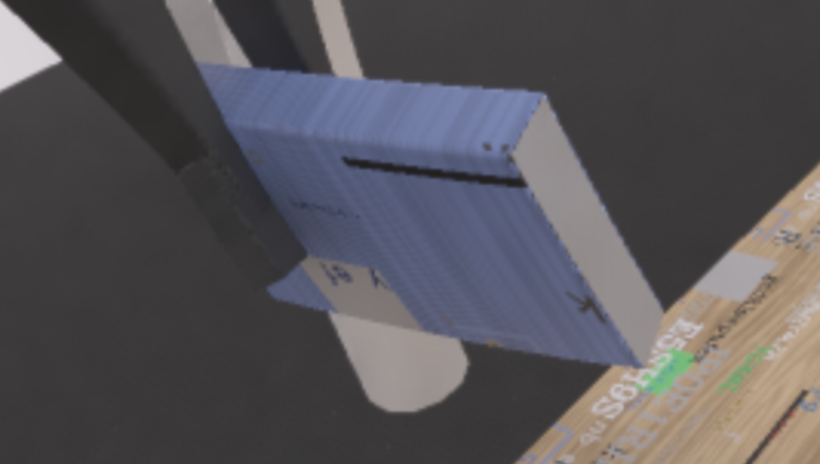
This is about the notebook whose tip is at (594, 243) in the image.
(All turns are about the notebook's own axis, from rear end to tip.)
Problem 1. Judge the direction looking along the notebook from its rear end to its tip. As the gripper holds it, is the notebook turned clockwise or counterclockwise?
Clockwise
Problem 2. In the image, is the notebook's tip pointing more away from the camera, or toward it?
Toward
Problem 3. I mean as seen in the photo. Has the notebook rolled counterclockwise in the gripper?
Yes
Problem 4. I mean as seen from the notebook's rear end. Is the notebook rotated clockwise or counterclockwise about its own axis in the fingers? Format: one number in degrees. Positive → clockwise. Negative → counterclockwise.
18
